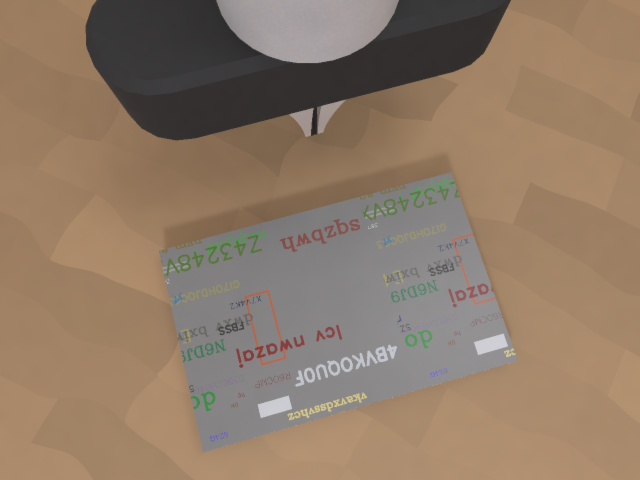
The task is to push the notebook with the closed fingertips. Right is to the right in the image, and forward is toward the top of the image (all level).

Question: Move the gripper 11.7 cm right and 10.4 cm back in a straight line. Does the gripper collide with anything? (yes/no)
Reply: yes
